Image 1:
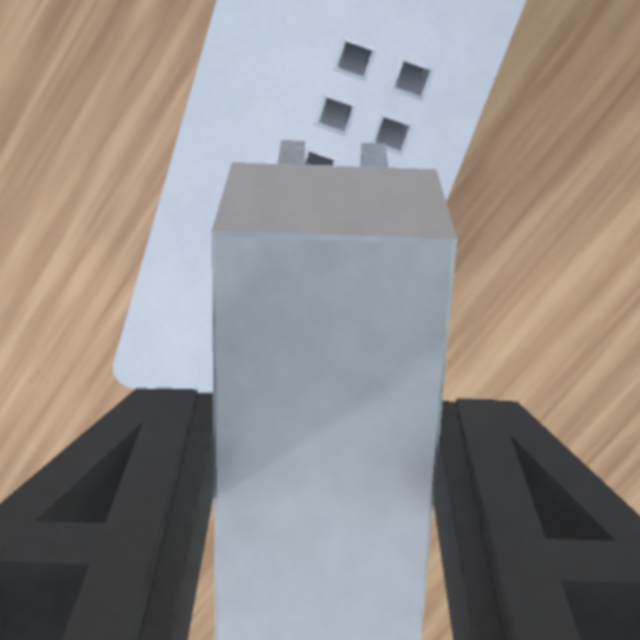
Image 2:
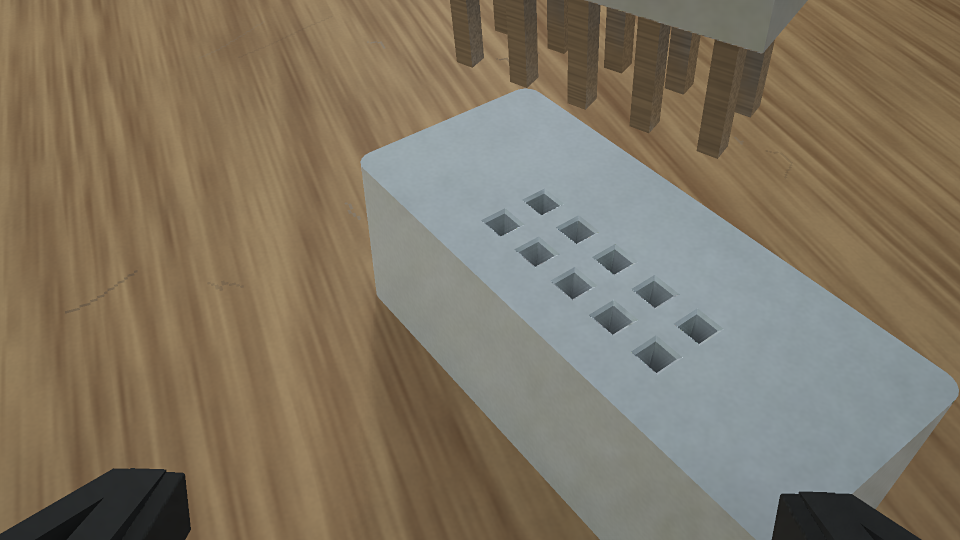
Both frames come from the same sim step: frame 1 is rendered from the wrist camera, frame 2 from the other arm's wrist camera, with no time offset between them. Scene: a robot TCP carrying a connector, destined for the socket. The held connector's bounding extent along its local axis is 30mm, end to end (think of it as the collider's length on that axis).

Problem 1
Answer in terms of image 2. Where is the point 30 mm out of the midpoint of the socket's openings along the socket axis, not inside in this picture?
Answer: [623, 88]

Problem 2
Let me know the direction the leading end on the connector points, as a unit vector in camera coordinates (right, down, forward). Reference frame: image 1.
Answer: [0.01, -0.34, 0.94]

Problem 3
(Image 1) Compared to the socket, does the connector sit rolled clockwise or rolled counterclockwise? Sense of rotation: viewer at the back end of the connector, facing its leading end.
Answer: Counterclockwise

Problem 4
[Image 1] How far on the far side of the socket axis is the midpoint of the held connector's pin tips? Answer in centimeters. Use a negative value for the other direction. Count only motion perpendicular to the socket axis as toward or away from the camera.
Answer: 0.24

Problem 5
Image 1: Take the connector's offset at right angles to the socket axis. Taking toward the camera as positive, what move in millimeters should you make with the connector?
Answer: 2.4 mm

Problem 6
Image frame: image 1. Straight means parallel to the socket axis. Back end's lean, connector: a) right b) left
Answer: a

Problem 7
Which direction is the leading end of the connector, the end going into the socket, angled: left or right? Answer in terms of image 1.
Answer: left

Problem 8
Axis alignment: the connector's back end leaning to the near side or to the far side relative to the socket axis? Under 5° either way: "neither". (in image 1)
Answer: neither

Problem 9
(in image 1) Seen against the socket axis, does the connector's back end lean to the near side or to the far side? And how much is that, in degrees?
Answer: Far side, 1°

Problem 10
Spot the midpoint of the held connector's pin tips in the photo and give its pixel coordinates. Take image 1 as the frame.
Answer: [327, 294]

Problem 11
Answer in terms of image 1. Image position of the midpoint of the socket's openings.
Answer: [344, 178]

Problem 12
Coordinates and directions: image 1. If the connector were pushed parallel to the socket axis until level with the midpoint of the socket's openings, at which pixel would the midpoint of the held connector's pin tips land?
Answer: [349, 196]

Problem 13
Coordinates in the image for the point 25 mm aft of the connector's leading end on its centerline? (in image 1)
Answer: [324, 442]

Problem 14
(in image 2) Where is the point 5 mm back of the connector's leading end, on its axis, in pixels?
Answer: [602, 45]

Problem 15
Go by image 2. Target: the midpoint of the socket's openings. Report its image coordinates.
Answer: [594, 271]

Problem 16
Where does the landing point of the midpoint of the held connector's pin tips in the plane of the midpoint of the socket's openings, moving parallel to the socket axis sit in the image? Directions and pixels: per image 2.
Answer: [576, 266]

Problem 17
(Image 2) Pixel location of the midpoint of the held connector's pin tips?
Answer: [600, 82]

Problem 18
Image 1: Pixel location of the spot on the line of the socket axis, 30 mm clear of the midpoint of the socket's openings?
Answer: [320, 270]

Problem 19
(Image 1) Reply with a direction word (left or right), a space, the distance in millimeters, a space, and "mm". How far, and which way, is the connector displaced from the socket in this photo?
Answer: right 1.3 mm

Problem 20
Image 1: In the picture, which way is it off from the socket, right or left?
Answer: right

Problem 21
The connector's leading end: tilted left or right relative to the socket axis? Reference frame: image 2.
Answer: Right
